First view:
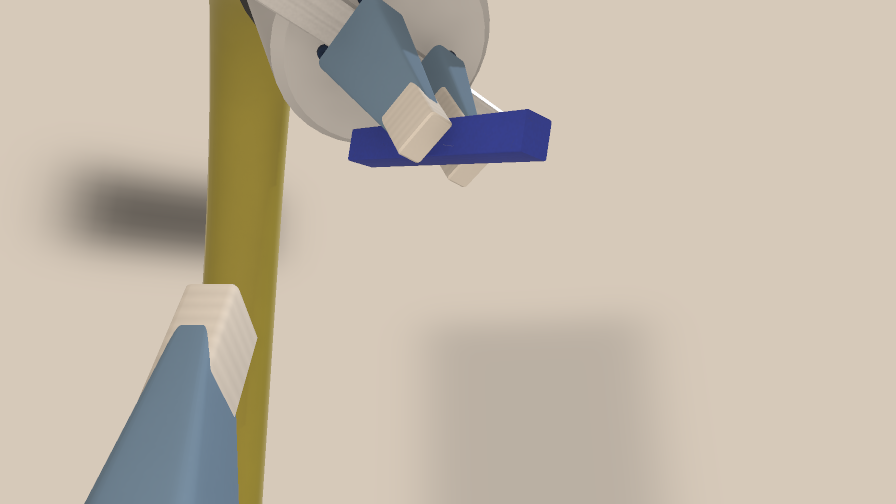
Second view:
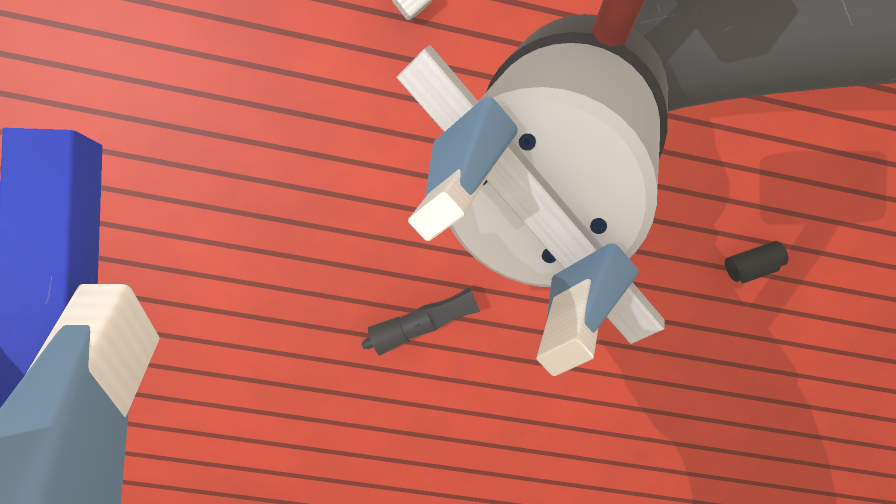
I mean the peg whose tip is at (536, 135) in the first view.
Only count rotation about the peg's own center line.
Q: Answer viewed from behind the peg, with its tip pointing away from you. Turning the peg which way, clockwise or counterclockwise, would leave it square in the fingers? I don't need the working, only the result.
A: Counterclockwise

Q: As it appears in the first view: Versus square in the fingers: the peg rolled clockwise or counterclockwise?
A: Counterclockwise
